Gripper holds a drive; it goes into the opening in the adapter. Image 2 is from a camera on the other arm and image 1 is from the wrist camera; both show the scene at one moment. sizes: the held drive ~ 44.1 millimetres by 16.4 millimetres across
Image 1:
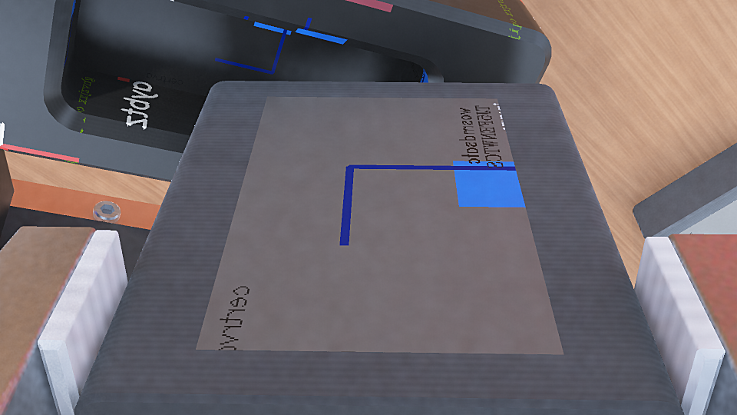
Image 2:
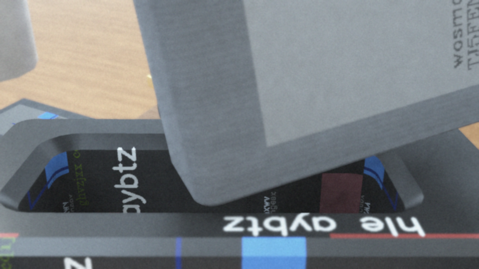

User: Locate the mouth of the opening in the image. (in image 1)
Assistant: (250, 94)

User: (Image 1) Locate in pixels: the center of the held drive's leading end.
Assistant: (381, 138)

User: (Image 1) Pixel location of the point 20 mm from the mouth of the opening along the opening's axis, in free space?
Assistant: (255, 184)

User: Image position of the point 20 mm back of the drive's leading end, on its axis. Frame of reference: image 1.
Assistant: (380, 223)

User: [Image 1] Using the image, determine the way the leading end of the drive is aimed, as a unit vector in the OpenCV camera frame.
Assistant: [0.02, -0.54, 0.84]

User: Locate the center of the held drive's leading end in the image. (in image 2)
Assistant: (350, 131)

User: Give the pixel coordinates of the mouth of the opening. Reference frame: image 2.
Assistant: (213, 167)

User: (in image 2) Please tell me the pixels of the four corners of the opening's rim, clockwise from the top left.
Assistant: (56, 138), (375, 139), (414, 204), (5, 204)

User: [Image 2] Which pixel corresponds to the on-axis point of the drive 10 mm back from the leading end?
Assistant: (342, 55)

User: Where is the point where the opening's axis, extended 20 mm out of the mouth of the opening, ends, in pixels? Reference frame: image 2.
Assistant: (211, 10)

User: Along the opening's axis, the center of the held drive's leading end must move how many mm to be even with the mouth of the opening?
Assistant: 4.8 mm

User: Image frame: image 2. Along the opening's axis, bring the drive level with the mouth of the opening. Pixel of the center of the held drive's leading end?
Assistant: (347, 165)

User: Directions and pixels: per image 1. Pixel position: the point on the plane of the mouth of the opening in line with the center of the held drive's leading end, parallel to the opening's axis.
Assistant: (376, 119)

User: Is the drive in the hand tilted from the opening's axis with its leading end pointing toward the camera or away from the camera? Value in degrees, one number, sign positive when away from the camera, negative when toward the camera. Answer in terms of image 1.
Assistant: 5.9

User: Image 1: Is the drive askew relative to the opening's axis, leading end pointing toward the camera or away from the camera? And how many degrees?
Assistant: 5.9° away

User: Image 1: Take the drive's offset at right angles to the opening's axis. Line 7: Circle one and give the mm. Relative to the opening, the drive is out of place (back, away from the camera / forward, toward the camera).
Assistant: Back, away from the camera, 6.8 mm

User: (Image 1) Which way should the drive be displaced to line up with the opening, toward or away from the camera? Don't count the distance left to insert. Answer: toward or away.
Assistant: toward

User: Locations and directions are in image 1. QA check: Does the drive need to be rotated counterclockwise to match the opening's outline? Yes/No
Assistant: No

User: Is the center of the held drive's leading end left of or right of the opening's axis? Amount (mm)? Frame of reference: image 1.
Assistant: 15.8 mm right

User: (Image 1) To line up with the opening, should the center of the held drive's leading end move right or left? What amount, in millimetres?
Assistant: 15.8 mm left

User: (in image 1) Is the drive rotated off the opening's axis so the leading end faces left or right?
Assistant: Right
